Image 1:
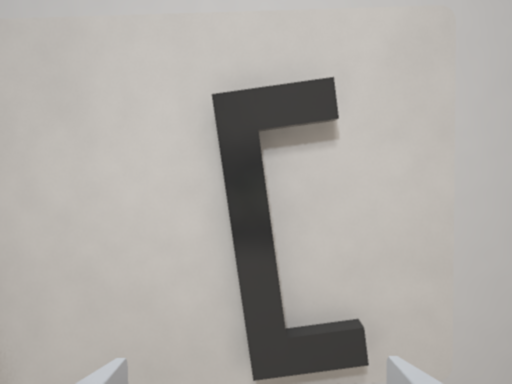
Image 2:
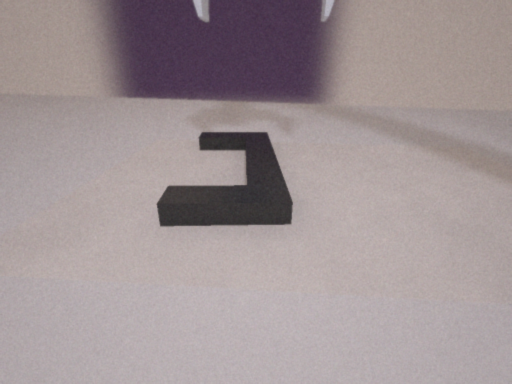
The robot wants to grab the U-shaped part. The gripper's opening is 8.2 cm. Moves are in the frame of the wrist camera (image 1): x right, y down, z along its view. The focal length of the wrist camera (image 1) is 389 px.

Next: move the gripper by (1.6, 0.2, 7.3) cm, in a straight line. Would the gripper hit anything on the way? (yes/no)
no

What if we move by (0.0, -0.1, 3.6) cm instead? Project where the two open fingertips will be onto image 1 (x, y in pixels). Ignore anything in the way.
(157, 338) and (356, 337)

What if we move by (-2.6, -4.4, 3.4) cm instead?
(91, 233) and (293, 232)

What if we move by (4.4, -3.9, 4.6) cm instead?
(263, 241) and (450, 239)

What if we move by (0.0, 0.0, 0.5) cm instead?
(133, 376) and (381, 374)

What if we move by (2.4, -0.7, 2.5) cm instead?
(212, 332) and (427, 331)

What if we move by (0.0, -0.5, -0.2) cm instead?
(127, 370) and (388, 368)
